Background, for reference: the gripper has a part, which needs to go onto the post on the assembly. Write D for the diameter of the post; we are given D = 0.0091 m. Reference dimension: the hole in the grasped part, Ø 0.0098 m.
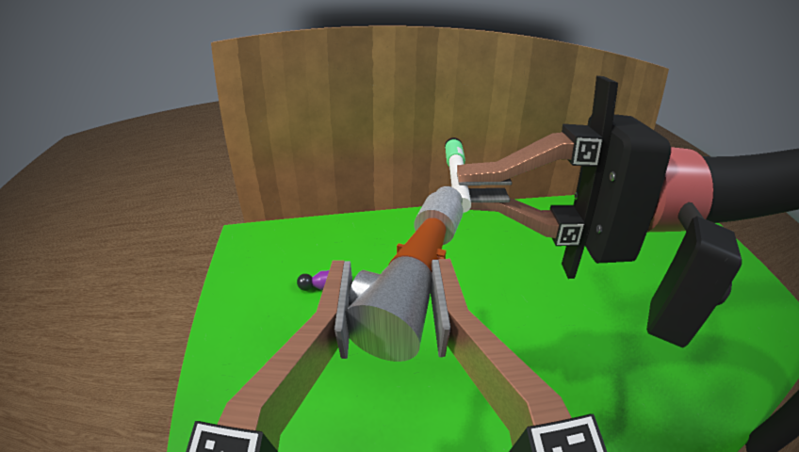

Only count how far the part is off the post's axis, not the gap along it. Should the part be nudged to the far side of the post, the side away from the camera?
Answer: Yes
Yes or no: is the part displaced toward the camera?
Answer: Yes
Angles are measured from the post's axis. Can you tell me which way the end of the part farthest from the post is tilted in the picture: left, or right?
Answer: Left
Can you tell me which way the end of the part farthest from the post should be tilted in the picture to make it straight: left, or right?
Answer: Right
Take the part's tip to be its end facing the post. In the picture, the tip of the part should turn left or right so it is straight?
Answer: left
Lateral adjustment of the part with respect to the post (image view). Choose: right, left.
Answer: Right
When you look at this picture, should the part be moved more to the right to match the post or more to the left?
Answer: right
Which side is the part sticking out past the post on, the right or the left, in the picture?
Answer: left
